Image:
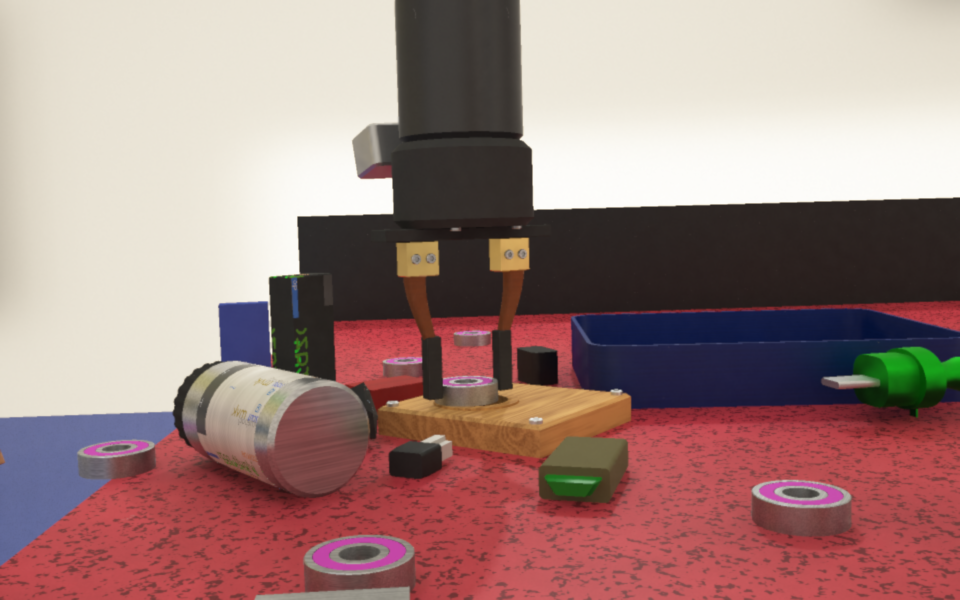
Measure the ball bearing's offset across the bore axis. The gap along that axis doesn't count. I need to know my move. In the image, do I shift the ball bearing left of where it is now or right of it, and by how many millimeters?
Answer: Right of it, 5.0 mm
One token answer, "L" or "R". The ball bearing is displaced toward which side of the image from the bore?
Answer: L
